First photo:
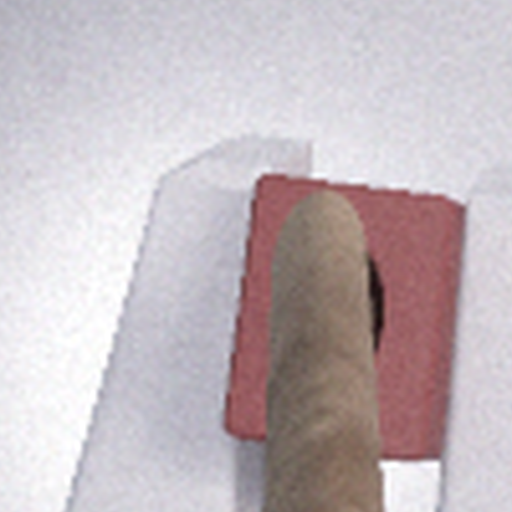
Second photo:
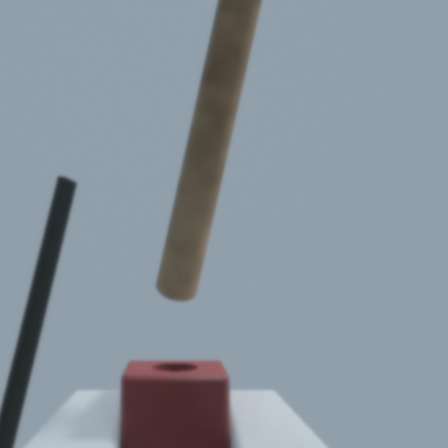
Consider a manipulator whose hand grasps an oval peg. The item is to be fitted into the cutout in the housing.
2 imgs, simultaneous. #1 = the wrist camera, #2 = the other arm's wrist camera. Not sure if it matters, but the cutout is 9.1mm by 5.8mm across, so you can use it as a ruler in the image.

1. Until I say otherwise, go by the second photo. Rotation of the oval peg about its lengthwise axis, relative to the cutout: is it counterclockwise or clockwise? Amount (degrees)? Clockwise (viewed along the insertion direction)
1.6° clockwise
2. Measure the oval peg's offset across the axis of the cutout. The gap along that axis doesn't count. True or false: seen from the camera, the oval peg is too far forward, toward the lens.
False
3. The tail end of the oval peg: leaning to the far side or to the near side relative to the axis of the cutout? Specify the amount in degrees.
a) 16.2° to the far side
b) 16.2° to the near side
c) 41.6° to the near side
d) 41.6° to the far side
b
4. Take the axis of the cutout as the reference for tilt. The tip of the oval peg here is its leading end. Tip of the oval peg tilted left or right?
Left
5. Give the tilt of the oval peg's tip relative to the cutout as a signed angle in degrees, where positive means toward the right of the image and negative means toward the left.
-12.2°
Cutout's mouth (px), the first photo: [337, 316]
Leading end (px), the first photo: [318, 263]
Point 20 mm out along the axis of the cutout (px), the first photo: [275, 307]
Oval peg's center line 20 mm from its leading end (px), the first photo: [320, 366]
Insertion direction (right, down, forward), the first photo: [0.17, 0.27, 0.95]
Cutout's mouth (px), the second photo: [175, 367]
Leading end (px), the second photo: [175, 290]
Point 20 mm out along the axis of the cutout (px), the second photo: [175, 205]
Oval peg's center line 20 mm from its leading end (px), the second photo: [208, 142]
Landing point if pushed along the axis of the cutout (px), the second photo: [175, 364]
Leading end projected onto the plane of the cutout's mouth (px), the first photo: [345, 268]
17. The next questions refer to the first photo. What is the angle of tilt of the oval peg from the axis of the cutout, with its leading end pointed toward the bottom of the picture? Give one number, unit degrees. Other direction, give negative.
-17.3
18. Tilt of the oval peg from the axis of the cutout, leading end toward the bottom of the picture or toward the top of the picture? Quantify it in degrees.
17.3° up
